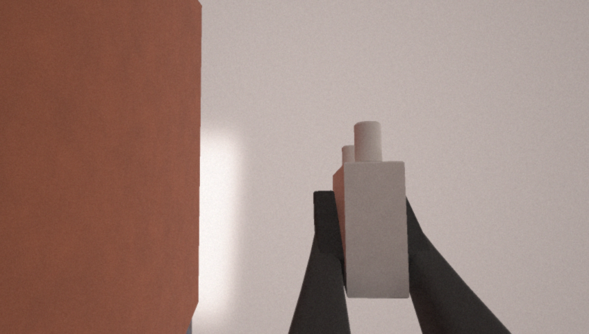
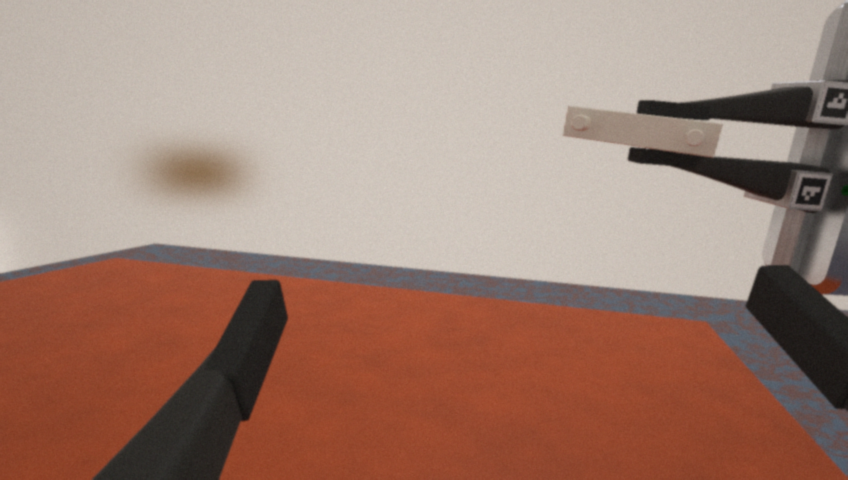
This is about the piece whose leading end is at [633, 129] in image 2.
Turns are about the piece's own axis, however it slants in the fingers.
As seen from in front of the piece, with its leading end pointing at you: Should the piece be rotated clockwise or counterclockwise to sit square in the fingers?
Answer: counterclockwise
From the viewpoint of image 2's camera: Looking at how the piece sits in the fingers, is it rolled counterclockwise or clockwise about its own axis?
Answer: clockwise
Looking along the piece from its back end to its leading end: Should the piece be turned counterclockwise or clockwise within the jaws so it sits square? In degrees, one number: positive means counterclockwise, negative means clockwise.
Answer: -2
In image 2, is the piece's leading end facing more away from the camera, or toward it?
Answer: toward
